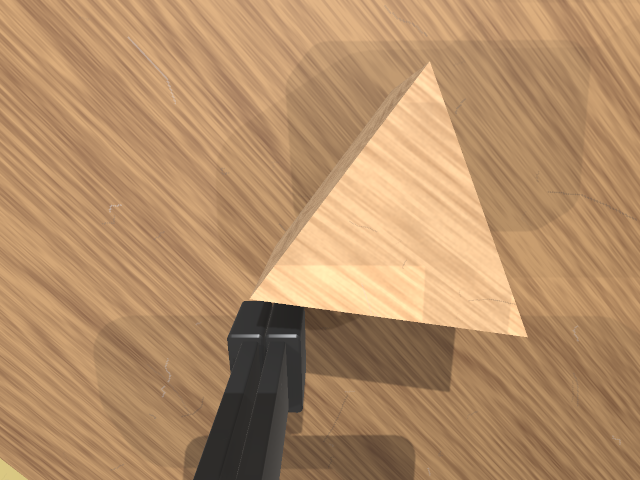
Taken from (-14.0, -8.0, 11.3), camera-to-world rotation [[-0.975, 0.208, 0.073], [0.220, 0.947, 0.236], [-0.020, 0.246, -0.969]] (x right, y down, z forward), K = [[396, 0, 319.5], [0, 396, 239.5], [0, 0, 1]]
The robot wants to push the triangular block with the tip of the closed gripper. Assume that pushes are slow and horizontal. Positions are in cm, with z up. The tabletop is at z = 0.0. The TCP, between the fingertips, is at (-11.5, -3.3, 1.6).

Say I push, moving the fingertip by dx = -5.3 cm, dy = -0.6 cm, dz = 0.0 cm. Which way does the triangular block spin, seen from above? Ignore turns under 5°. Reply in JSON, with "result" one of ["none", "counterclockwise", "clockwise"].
{"result": "counterclockwise"}

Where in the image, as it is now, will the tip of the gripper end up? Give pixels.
(467, 275)

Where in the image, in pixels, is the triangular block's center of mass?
(386, 220)
